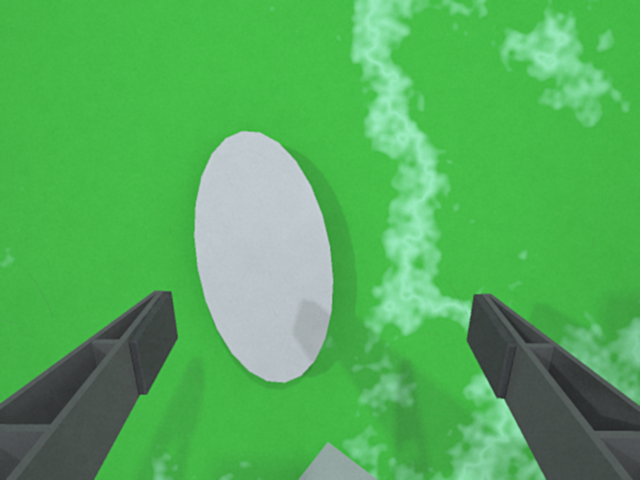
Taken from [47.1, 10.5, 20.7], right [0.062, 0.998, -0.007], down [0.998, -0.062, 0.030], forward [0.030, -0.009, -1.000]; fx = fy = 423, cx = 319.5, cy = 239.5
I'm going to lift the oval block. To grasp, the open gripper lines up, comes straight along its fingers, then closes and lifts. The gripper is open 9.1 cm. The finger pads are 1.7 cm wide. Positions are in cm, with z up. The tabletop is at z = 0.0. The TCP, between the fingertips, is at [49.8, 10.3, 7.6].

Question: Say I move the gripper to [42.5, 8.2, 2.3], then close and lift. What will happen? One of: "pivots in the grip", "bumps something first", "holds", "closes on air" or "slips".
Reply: closes on air
